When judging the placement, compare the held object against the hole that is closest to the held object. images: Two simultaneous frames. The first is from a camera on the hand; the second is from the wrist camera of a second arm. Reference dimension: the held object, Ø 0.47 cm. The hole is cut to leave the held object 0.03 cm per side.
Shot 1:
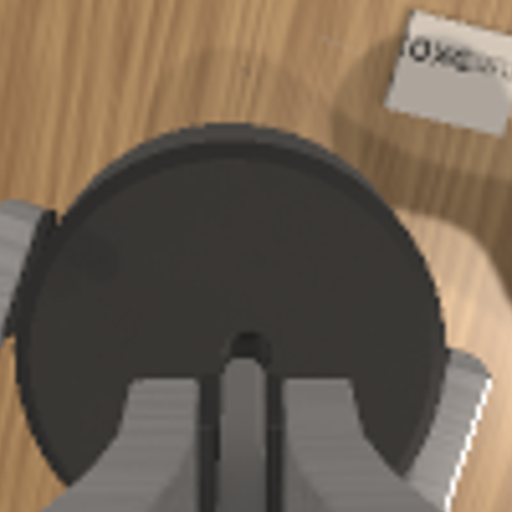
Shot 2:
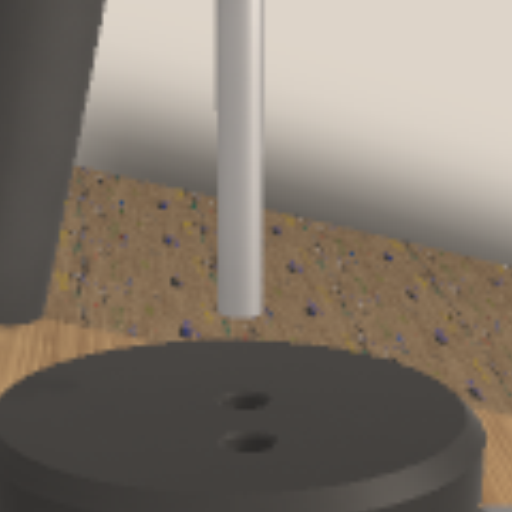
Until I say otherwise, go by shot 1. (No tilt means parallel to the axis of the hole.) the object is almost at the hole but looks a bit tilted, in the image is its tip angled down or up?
its tip is angled up.
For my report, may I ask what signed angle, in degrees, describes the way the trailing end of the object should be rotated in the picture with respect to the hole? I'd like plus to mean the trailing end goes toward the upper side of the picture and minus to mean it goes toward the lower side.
+2°
